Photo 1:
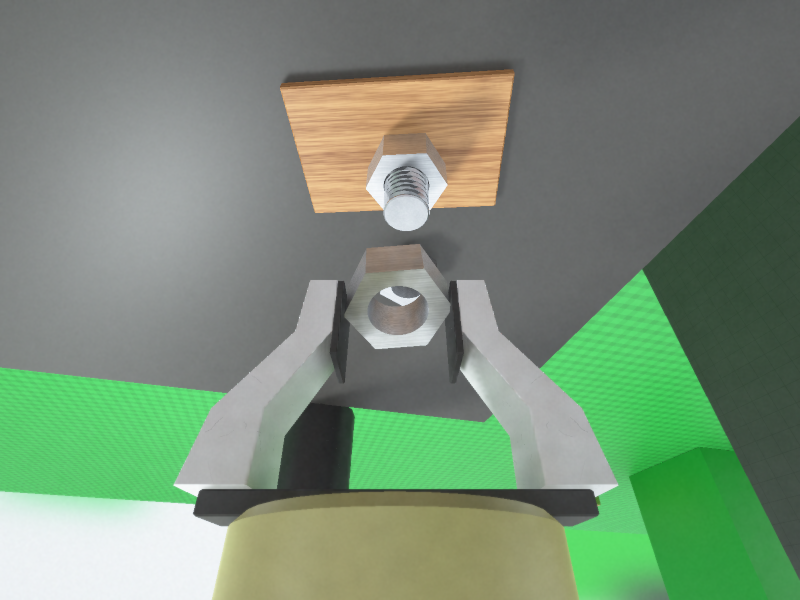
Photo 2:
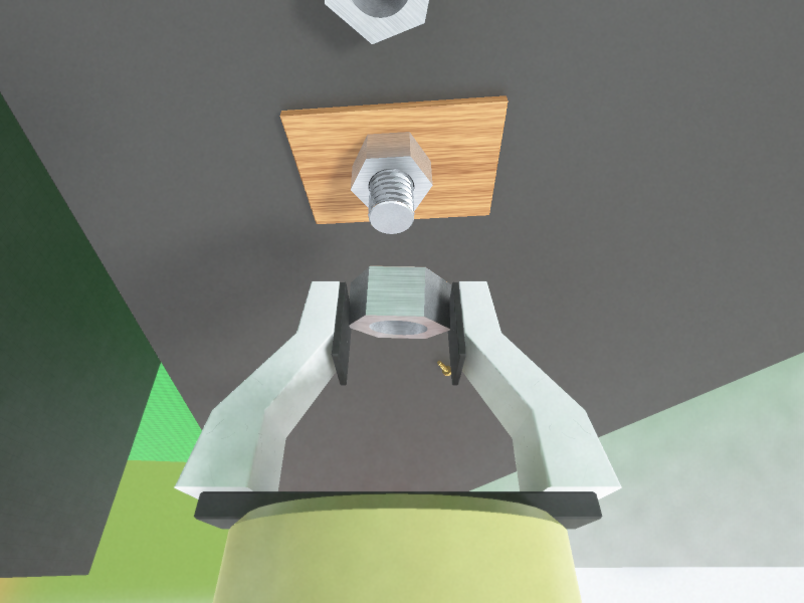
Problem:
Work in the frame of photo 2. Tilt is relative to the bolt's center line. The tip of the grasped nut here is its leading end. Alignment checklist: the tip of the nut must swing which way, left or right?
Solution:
left
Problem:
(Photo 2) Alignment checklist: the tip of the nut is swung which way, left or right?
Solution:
right
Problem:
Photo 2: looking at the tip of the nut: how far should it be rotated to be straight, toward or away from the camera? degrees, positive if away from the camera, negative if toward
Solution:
+15°
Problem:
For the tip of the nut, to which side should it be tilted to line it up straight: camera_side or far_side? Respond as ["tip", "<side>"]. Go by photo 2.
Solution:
["tip", "far_side"]
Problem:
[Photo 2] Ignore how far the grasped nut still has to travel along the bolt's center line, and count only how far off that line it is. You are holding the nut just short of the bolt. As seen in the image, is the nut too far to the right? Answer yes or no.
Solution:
Yes
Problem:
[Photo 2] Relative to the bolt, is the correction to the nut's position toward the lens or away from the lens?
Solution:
Away from the lens
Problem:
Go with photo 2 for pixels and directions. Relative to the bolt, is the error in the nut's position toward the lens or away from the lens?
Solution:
Toward the lens
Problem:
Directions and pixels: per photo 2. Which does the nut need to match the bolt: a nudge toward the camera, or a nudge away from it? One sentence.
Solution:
It needs a nudge away from the camera.
